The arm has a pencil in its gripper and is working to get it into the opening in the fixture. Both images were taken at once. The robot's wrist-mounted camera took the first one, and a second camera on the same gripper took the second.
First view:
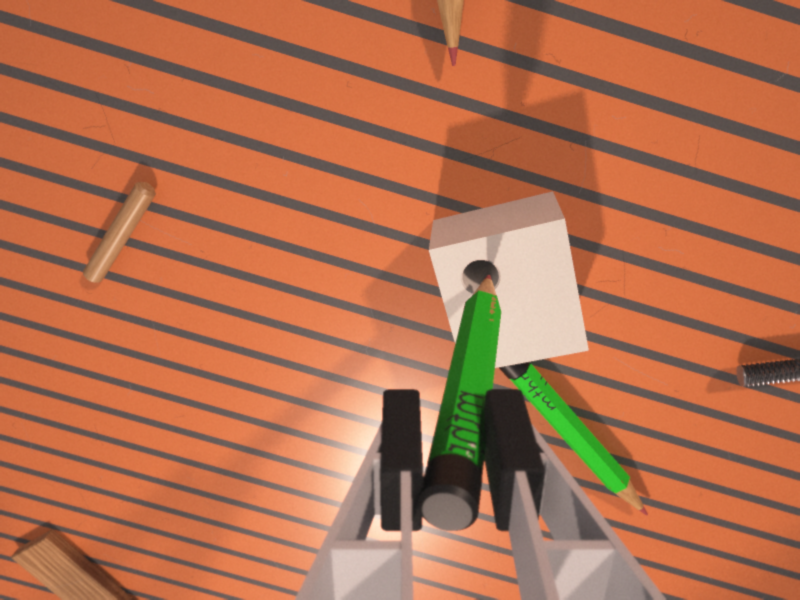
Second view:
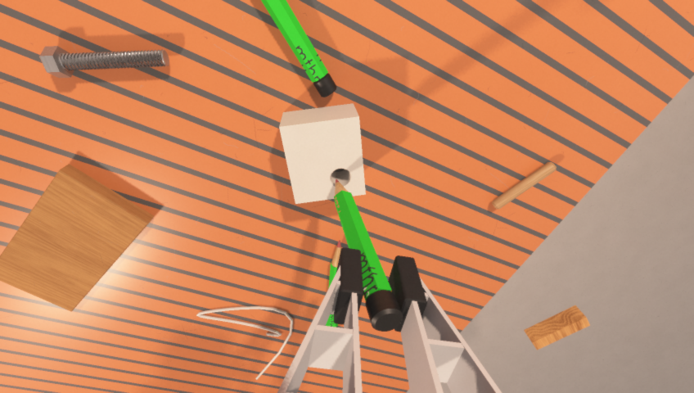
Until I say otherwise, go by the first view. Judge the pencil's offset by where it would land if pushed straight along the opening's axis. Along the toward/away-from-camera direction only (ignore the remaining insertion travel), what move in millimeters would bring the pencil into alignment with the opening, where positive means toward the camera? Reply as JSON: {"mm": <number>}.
{"mm": -1}
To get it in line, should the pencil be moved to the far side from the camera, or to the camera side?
To the far side from the camera, 1 mm.
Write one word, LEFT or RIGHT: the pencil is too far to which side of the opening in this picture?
RIGHT
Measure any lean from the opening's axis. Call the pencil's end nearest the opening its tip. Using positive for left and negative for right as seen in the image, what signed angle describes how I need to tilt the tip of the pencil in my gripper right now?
6°
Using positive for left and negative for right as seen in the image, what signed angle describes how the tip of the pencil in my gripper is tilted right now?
-6°
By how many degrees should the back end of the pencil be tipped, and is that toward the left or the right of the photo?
6°, toward the right.
